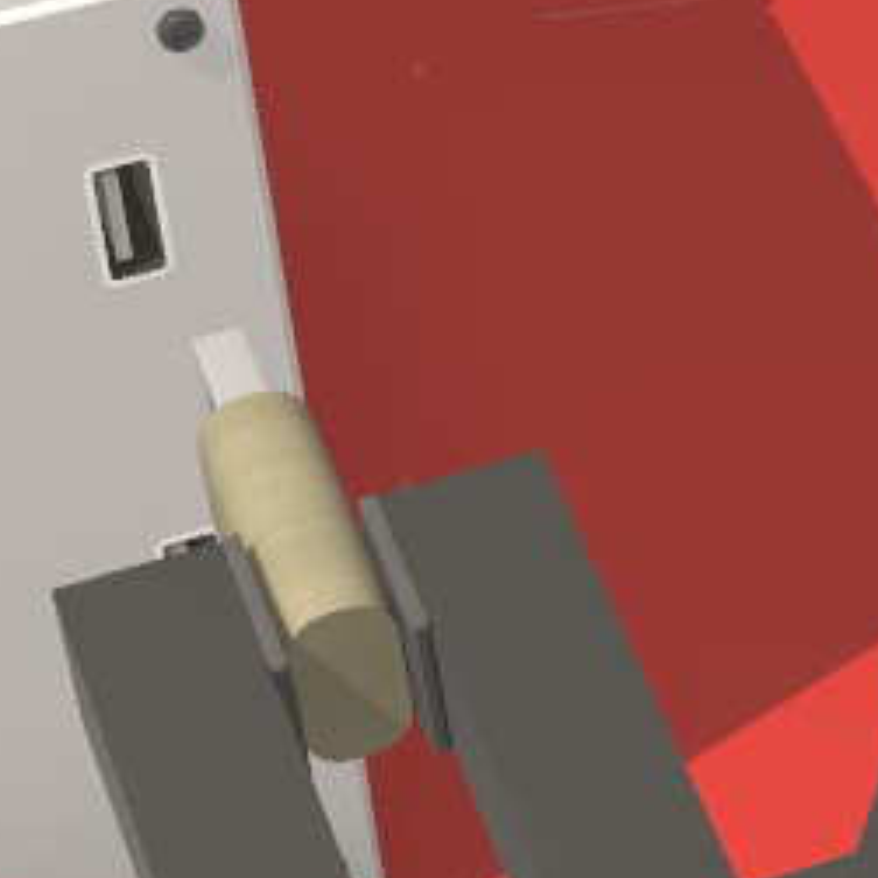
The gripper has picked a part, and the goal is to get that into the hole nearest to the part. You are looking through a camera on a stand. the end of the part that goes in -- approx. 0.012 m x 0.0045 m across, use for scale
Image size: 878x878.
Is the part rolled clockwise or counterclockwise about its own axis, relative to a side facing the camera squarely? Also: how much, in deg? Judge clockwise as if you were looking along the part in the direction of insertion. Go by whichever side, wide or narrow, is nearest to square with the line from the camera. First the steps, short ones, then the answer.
Across its tip, its midline runs from (201, 392) to (252, 378)
Square to the camera, that would run from (202, 395) to (252, 375)
So it's rolled about 8° clockwise
Answer: 8° clockwise
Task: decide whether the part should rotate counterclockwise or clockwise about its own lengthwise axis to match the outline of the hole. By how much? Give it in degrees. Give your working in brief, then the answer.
Across its tip, its midline runs from (201, 392) to (252, 378)
Matched to the hole, that would run from (201, 392) to (253, 378)
So it's rolled about 1° counterclockwise
Answer: 1° clockwise
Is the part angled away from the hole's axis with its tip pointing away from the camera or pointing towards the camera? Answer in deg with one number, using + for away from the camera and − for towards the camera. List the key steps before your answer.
If it were straight, the part would be seen about 40° from end-on
It's seen about 39° from end-on
Its back end leans 40 - 39 = 1° towards the camera, so its tip points away from the camera
Answer: +1
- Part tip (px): (227, 385)
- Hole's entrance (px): (129, 220)
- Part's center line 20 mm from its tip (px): (285, 526)
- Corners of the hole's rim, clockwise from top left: (91, 172), (147, 158), (167, 267), (111, 281)
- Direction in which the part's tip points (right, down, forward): [-0.41, -0.56, 0.72]
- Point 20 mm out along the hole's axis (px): (183, 354)
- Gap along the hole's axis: 25.1 mm
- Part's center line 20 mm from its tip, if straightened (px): (285, 528)
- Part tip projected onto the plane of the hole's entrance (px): (158, 216)
